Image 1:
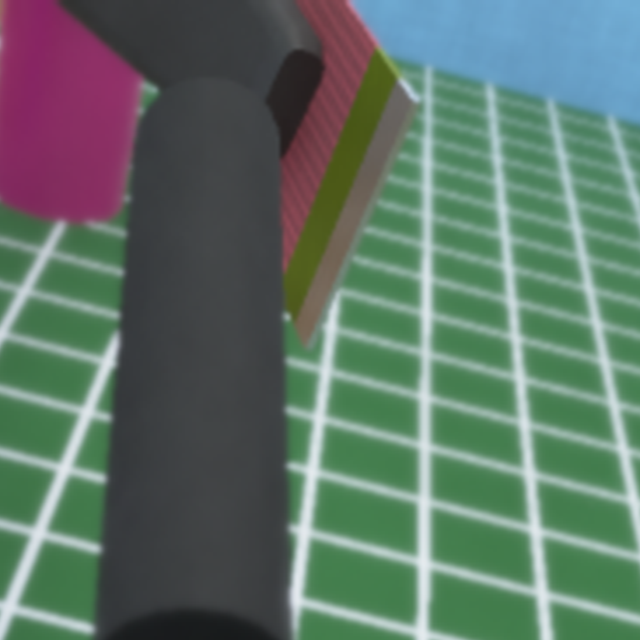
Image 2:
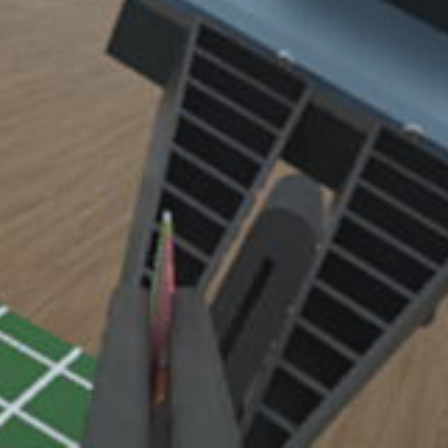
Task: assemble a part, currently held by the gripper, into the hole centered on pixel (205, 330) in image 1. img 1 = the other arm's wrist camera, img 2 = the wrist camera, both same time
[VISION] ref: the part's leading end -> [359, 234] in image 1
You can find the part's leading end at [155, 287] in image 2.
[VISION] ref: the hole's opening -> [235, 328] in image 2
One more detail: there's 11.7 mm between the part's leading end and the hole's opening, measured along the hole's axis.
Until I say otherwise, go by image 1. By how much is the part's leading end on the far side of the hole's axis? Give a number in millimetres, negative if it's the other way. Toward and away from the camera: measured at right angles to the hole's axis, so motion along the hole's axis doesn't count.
-0.1
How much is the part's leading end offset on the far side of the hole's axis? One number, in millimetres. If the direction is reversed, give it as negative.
-0.1
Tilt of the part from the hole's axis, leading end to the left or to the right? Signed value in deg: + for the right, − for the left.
14.1
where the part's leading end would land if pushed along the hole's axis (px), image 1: [366, 317]
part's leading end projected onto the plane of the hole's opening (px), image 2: [167, 271]
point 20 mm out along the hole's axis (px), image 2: [220, 364]
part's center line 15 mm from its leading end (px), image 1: [312, 151]
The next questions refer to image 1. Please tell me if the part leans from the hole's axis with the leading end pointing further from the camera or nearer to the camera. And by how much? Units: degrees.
nearer, 2.0°
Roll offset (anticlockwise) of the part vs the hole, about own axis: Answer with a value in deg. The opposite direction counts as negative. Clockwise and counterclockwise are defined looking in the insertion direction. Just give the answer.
18.7
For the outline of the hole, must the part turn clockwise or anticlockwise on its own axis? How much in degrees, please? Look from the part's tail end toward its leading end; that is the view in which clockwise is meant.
clockwise, 18.7°
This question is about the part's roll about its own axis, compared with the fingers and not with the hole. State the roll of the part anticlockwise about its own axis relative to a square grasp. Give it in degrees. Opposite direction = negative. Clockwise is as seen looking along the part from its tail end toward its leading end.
-8.5
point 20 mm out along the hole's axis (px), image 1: [208, 193]
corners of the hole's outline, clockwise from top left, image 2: [265, 257], [275, 264], [205, 401], [194, 393]
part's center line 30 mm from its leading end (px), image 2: [156, 384]
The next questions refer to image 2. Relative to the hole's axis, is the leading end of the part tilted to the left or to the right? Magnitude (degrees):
left, 10.2°
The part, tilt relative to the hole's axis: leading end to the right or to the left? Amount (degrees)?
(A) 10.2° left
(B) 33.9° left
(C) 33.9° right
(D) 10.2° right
A
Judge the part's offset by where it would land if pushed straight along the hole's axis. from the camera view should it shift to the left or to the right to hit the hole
to the right
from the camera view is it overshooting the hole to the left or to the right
to the left
